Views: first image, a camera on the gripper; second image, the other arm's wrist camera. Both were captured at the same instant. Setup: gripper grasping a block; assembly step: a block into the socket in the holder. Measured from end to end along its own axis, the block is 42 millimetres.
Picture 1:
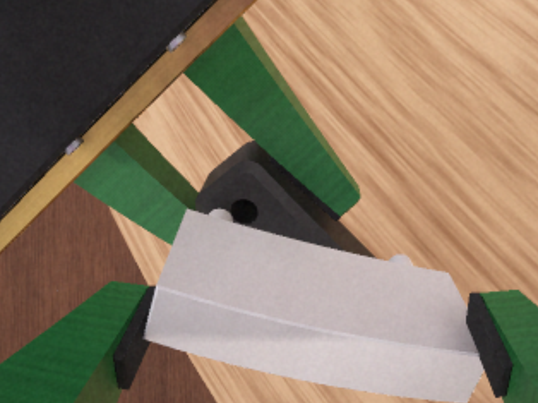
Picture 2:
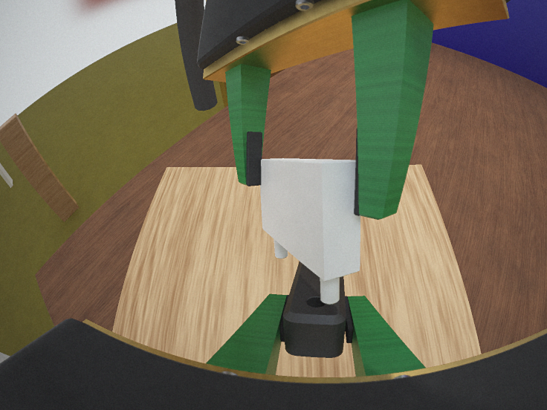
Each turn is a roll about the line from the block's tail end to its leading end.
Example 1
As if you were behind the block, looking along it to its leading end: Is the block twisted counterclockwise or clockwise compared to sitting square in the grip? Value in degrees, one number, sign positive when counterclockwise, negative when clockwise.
-16

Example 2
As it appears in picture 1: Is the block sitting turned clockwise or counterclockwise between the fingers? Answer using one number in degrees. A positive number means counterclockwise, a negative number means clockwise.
-16

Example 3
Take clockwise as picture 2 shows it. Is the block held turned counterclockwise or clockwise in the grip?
clockwise

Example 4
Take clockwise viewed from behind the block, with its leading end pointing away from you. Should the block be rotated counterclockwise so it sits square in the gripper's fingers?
yes
